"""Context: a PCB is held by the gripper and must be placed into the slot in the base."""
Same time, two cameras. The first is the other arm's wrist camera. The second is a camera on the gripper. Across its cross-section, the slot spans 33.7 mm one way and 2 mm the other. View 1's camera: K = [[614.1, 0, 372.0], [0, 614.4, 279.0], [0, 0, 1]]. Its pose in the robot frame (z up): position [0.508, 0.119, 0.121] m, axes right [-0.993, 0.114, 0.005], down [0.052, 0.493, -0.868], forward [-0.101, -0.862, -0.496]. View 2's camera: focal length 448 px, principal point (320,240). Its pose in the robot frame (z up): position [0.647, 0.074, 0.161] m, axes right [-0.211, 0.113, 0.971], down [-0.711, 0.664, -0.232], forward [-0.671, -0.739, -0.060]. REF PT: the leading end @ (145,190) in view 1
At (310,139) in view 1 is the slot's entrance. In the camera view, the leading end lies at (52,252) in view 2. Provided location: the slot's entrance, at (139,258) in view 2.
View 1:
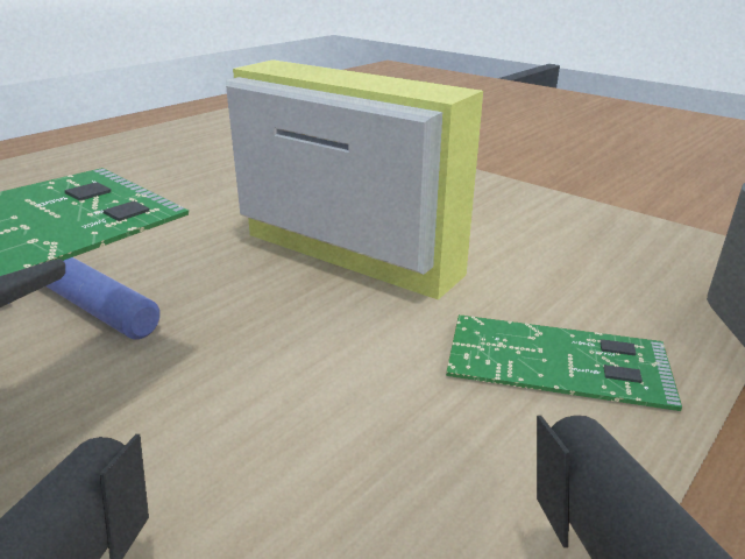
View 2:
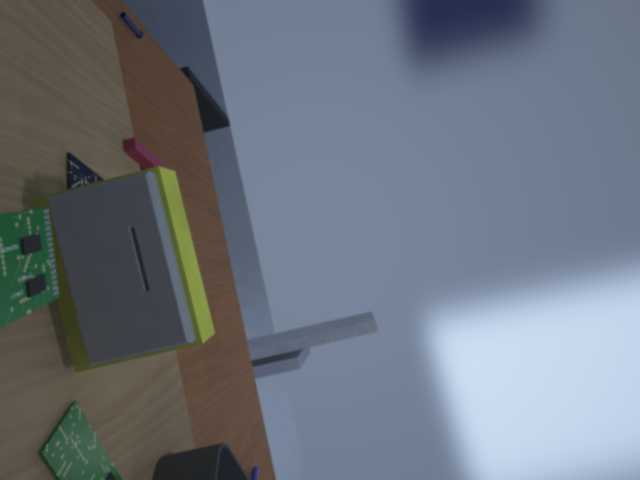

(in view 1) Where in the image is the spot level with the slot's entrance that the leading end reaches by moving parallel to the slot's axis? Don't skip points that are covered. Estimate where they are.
(294,136)

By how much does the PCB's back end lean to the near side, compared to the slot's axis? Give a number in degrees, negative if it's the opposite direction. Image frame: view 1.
10

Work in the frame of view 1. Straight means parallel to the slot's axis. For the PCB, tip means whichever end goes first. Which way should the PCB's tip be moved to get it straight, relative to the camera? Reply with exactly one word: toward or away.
toward

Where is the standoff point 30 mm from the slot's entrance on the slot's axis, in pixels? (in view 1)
(251,161)

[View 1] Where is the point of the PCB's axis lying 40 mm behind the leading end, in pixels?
(18,227)

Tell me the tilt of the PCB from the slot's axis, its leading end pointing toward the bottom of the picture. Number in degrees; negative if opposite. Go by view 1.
3

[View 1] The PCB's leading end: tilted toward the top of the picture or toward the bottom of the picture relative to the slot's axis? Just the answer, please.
down

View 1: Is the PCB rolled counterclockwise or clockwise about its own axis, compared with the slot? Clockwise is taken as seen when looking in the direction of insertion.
clockwise

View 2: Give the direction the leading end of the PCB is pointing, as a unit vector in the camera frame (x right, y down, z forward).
[-0.09, -0.14, 0.99]

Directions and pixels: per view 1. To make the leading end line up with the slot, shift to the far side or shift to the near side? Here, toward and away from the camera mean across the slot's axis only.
near side

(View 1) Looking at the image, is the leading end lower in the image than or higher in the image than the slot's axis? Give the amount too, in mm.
higher, 3.0 mm

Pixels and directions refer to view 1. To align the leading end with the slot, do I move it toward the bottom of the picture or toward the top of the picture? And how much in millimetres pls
down, 3.0 mm

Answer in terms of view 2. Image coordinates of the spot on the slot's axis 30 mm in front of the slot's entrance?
(108,263)

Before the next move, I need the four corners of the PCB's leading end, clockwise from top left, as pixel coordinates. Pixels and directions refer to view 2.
(44,207), (49,207), (59,296), (54,297)

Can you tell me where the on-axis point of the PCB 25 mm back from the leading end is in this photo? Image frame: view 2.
(12,266)

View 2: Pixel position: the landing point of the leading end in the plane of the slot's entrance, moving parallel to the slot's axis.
(135,244)

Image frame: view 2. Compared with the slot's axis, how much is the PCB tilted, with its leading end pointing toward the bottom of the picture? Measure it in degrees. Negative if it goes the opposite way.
-7

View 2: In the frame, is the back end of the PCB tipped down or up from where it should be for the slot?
down
